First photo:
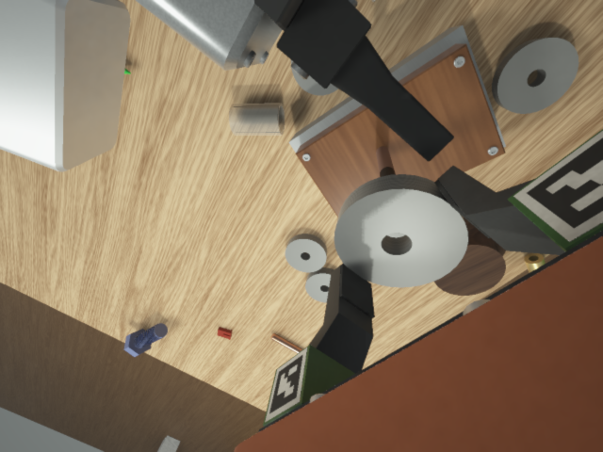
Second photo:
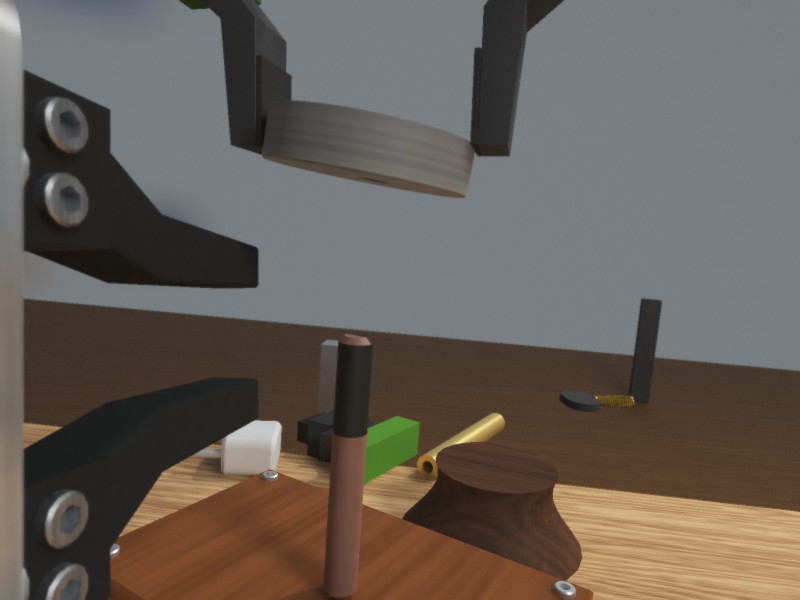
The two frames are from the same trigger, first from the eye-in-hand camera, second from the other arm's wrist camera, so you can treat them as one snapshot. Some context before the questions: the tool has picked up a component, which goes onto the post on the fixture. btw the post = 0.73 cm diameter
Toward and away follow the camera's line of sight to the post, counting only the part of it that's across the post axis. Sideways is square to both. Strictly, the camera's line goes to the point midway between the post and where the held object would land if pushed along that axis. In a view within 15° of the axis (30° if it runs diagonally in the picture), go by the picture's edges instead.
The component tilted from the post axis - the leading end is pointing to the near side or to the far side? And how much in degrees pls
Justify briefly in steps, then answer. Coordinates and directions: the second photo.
Leading end at (365, 178)
10 mm back along its center line: (374, 127)
If it were straight, that would be at (368, 126)
The difference has a component of 0.3 px to the near side
At about 0.91 px/mm, that's 0.3 / 0.91 = 0.3 mm
Its tail end leans asin(0.3 / 10) = 2° that way, so its leading end points to the far side
Answer: 2 degrees to the far side

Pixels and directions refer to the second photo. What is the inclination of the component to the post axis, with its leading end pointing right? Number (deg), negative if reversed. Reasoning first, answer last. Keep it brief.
Leading end at (365, 178)
10 mm back along its center line: (374, 127)
If it were straight, that would be at (368, 126)
The difference has a component of 5.7 px right
At about 5.17 px/mm, that's 5.7 / 5.17 = 1.1 mm
Its tail end leans asin(1.1 / 10) = 6° that way, so its leading end points left
Answer: -6

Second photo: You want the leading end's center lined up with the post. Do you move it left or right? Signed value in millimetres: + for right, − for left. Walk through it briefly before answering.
Leading end at (365, 178), post at (356, 335)
Gap along the axis ≈ 31.7 mm
Pushed straight on, it lands at (355, 337)
Its miss has a component of 0.9 px left
Scale that way ≈ 4.89 px/mm
Offset = 0.9 / 4.89 = 0.2 mm
Answer: 0.2

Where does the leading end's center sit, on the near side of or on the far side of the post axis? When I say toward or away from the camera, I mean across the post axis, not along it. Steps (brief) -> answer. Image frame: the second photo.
The second photo: leading end at (365, 178), post at (356, 335)
The first photo: leading end at (395, 226), post at (391, 191)
Let g be the gap along the axis, d the offset away from the second photo's camera, and s the offset to the right in the second photo
s ≈ -0.2 mm
In the second photo it looks 30.9 mm out along the axis: 0.98 g + 0.19 d = 30.9
In the first photo it looks -1.1 mm across the axis (right is positive): 0.76 d - 0.65 s = -1.1
Solving: g = 31.8 mm, d = -1.6 mm
Answer: Near side

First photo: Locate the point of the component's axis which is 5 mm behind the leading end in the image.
(396, 235)

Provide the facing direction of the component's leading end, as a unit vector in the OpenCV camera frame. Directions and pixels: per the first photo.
[0.26, -0.60, 0.76]

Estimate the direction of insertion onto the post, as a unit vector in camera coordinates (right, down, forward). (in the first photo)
[0.19, -0.53, 0.83]

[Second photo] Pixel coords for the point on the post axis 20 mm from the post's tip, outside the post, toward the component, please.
(362, 238)

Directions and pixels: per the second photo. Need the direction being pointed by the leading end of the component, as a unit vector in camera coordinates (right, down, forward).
[-0.19, 0.97, 0.15]

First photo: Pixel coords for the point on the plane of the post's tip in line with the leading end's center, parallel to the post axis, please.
(388, 189)

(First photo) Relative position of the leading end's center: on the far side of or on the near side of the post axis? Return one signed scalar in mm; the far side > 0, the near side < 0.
-1.1

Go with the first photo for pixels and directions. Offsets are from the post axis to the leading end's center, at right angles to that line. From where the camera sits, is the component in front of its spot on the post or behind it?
in front
